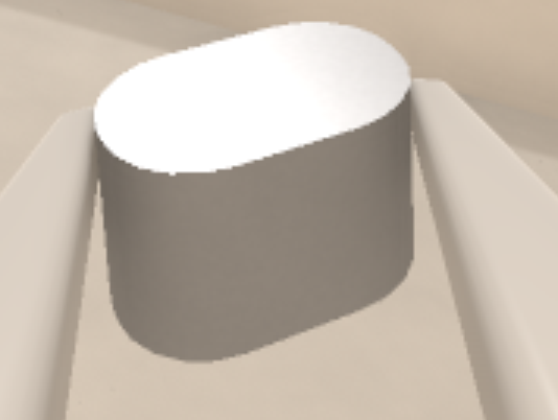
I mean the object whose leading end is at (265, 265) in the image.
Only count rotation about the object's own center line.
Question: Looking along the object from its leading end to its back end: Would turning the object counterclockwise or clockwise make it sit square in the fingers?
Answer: counterclockwise

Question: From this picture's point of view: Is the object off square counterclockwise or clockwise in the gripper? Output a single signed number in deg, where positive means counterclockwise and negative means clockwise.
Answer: +20

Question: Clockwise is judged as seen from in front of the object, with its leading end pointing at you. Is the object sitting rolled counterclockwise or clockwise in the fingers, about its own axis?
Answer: clockwise

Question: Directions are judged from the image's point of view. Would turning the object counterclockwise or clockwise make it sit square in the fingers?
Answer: clockwise
